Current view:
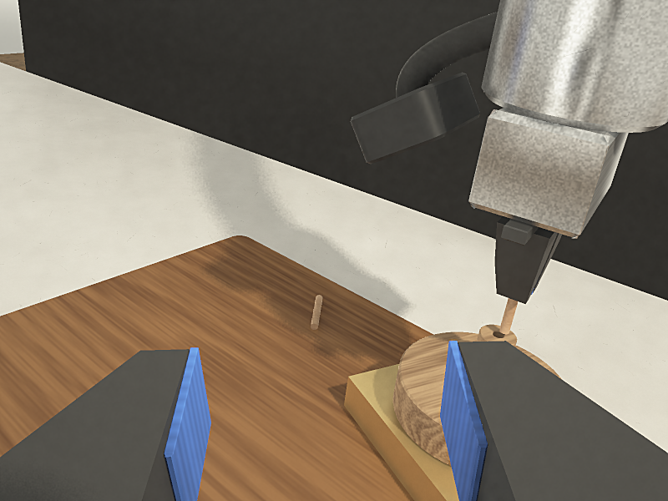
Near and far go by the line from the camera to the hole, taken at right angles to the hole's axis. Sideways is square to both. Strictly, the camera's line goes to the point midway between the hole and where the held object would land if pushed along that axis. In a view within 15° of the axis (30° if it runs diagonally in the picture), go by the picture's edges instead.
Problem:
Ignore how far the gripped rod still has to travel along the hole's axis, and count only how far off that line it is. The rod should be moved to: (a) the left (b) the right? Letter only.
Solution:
a
